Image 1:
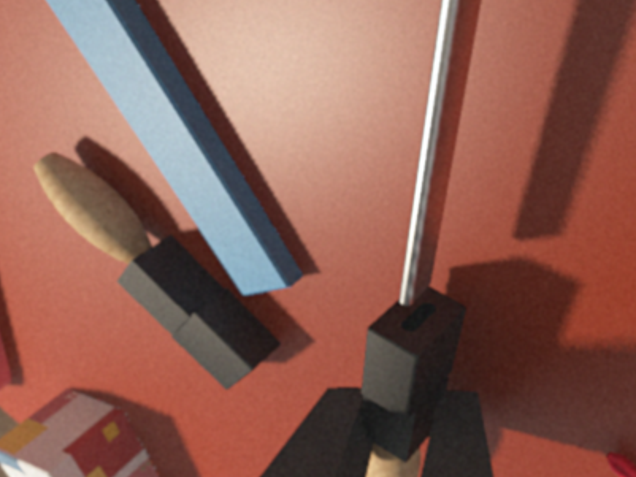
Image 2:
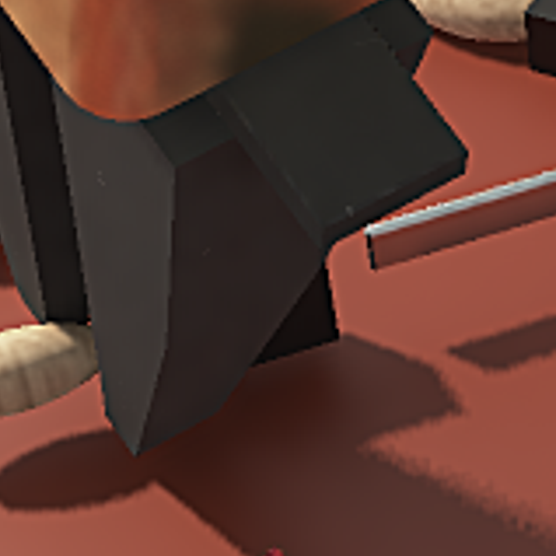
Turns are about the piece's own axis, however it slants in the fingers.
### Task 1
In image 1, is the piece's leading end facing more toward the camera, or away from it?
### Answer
Toward
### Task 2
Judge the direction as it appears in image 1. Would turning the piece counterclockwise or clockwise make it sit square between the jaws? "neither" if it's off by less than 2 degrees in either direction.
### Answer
Counterclockwise
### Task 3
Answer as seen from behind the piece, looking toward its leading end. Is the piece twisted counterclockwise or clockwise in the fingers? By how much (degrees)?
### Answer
Counterclockwise, 26 degrees
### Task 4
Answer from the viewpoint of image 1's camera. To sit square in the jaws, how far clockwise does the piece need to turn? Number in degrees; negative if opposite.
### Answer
-26
